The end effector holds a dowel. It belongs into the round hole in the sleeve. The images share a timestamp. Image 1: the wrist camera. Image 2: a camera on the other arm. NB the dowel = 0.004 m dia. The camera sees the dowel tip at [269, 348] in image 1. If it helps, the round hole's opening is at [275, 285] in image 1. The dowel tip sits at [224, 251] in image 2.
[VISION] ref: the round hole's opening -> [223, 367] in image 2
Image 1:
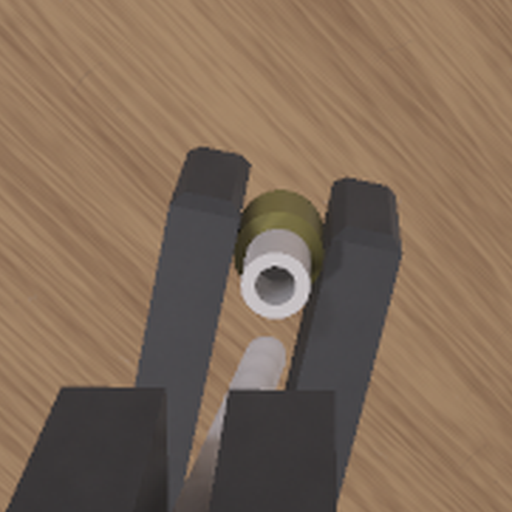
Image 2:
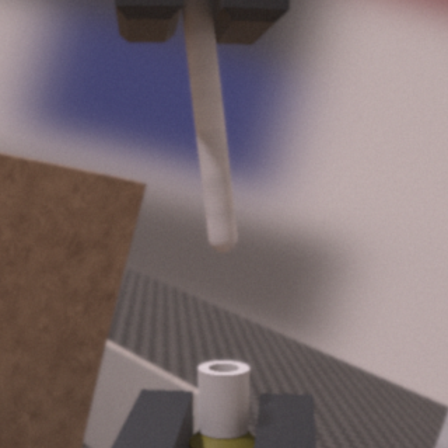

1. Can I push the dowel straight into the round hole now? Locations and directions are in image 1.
Not yet. Tilt the dowel's rear end 7 degrees right and 3 degrees closer to the camera, pivoting on its tip. Move the dowel 1 mm closer to the camera. Then slide it straight in.
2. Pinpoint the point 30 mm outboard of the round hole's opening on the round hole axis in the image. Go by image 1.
[265, 388]
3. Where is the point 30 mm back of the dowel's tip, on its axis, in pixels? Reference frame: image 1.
[208, 493]
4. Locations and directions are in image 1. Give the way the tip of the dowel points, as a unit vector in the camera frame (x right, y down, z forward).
[0.18, -0.31, 0.93]
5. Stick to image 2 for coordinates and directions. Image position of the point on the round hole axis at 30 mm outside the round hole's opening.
[225, 158]
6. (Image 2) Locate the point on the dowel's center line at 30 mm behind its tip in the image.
[199, 35]
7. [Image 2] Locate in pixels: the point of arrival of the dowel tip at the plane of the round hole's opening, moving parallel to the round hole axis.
[223, 369]
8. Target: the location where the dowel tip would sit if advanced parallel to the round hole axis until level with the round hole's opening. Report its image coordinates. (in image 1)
[274, 294]
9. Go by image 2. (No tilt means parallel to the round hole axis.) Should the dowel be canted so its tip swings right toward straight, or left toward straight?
Left
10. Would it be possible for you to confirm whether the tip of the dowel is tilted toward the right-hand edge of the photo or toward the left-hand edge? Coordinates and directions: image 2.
It is tilted toward the right-hand edge.
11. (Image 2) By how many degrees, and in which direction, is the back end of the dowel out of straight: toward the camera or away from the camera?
4°, toward the camera
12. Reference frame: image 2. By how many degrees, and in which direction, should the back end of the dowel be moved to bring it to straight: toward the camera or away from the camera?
4°, away from the camera
